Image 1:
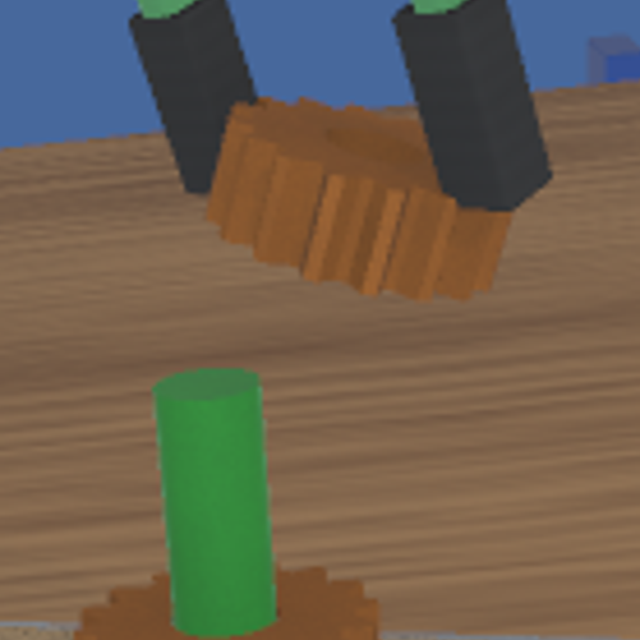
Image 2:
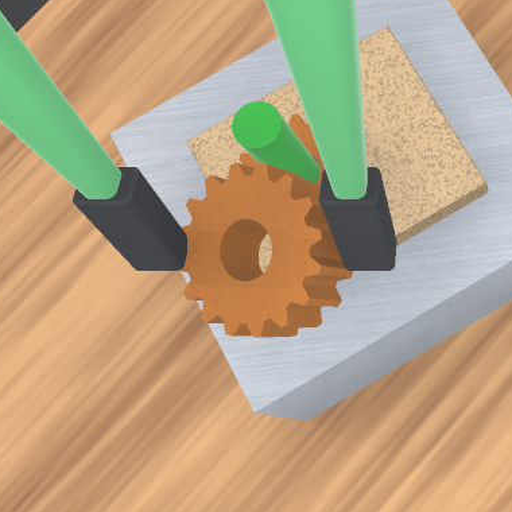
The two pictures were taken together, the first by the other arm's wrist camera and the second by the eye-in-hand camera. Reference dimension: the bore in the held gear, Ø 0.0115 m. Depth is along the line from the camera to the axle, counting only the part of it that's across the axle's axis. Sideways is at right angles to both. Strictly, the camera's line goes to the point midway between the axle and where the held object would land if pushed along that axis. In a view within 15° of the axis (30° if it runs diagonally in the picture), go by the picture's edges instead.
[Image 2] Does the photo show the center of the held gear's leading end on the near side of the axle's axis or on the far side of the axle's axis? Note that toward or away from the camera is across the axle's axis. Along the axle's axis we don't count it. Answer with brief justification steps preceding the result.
Image 2: leading end at (282, 255), axle at (256, 124)
Image 1: leading end at (348, 246), axle at (206, 384)
Let g be the gap along the axis, d the offset away from image 2's camera, and s the offset downward in image 2
s ≈ 15.5 mm
In image 2 it looks -21.5 mm out along the axis: 0.57 g + 0.82 d - 0.07 s = -21.5
In image 1 it looks 13.4 mm out along the axis: 0.96 g - 0.29 d - 0.01 s = 13.4
Solving: g = 5.5 mm, d = -28.7 mm
Final answer: Near side

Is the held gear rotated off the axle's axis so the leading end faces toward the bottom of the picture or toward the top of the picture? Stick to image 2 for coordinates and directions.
Up

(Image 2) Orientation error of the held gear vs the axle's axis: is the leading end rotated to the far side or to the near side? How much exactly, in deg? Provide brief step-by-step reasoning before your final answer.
Leading end at (282, 255)
10 mm back along its center line: (250, 250)
If it were straight, that would be at (262, 240)
The difference has a component of 2.3 px to the far side
At about 5.0 px/mm, that's 2.3 / 5.0 = 0.5 mm
Its back end leans asin(0.5 / 10) = 3° that way, so its leading end points to the near side
Final answer: Near side, 3°

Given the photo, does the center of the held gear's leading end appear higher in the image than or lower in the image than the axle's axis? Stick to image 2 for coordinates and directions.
Lower

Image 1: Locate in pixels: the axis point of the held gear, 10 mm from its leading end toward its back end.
(372, 157)

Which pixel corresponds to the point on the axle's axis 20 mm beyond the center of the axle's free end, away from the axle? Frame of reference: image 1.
(191, 187)

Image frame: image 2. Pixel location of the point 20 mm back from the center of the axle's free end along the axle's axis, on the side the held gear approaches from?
(212, 73)

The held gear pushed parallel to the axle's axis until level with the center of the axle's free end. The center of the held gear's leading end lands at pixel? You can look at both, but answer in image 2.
(292, 263)

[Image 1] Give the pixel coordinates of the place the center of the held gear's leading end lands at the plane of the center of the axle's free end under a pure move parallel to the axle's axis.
(351, 295)

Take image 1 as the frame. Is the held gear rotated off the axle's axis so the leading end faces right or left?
Left

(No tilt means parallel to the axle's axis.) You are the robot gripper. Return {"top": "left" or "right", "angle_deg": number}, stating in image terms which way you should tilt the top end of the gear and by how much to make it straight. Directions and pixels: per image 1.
{"top": "left", "angle_deg": 18}

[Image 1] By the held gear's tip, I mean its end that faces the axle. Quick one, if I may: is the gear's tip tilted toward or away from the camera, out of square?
Away
